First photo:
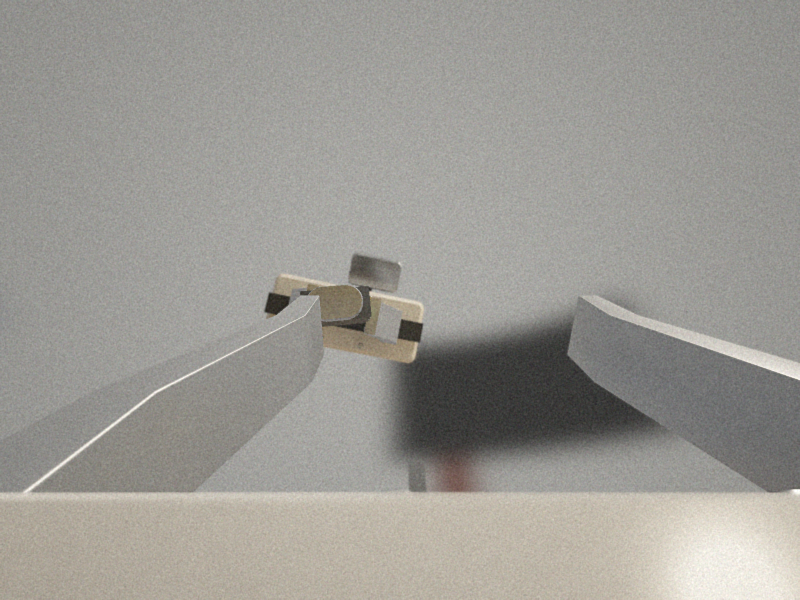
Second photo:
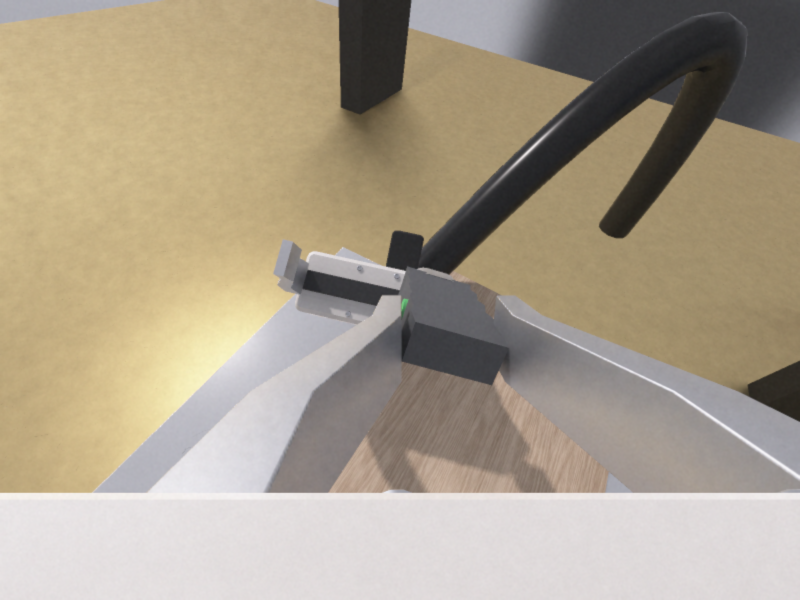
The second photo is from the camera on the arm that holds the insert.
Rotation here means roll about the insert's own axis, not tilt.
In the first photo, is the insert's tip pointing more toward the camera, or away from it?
Toward
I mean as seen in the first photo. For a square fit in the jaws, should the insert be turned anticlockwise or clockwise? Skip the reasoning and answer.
Clockwise
